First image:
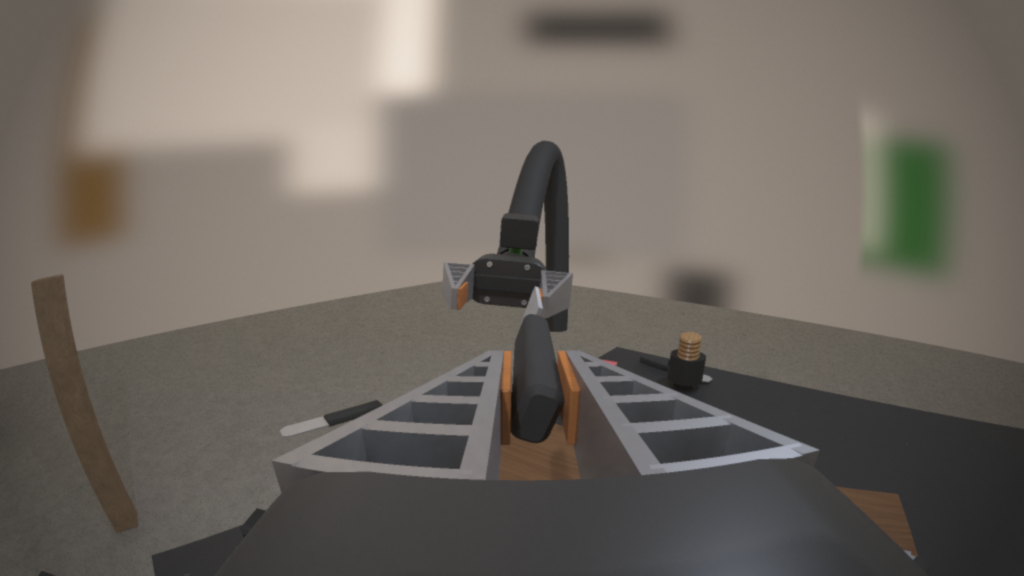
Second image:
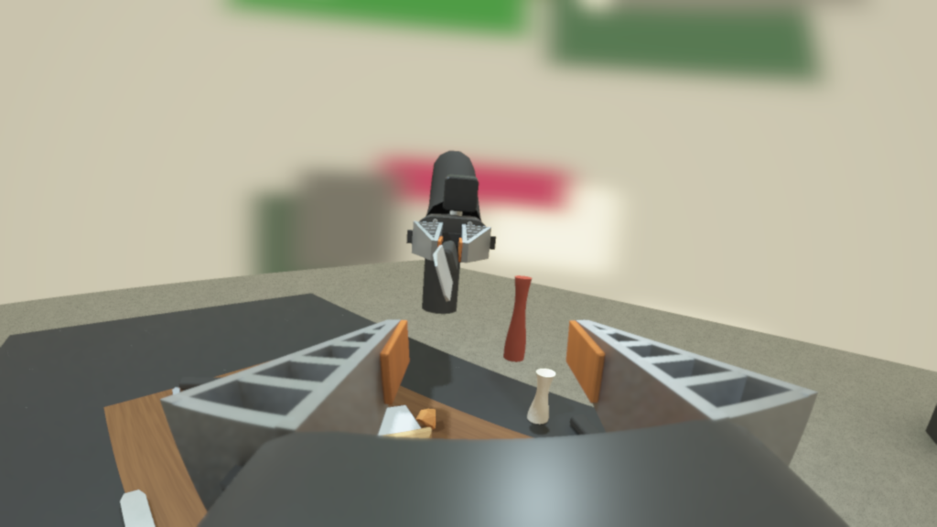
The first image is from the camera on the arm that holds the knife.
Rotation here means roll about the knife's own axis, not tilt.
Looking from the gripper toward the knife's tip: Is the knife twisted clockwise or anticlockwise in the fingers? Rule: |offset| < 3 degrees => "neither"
Clockwise

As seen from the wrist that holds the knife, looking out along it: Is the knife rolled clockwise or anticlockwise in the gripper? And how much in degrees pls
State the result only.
Clockwise, 19.5 degrees

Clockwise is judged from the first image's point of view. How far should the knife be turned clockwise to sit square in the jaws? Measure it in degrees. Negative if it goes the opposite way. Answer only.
-19.5

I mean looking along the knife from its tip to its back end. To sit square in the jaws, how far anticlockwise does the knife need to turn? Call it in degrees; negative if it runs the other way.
-19.5
